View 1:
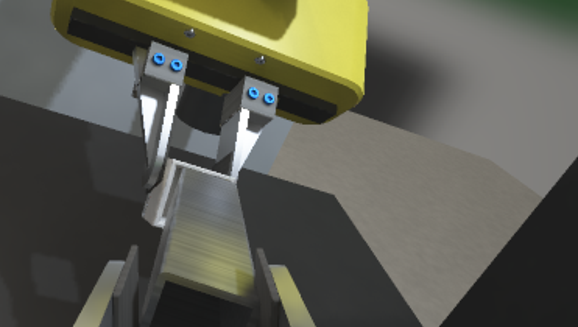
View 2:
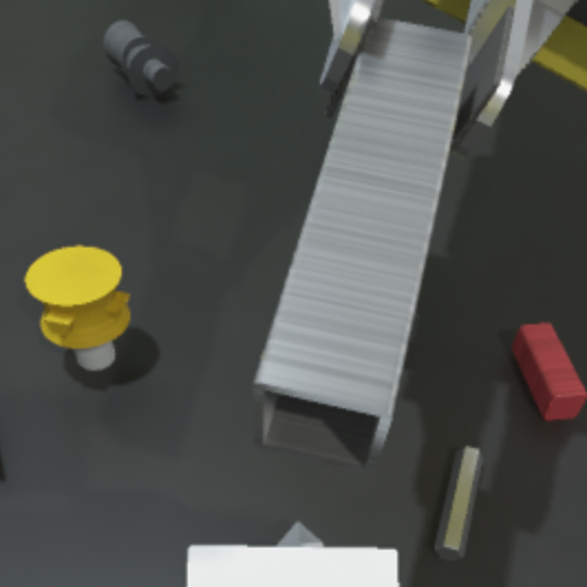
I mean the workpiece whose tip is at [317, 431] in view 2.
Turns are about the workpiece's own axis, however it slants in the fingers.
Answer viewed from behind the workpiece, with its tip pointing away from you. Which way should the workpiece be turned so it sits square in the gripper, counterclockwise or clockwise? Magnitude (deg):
counterclockwise, 18 degrees
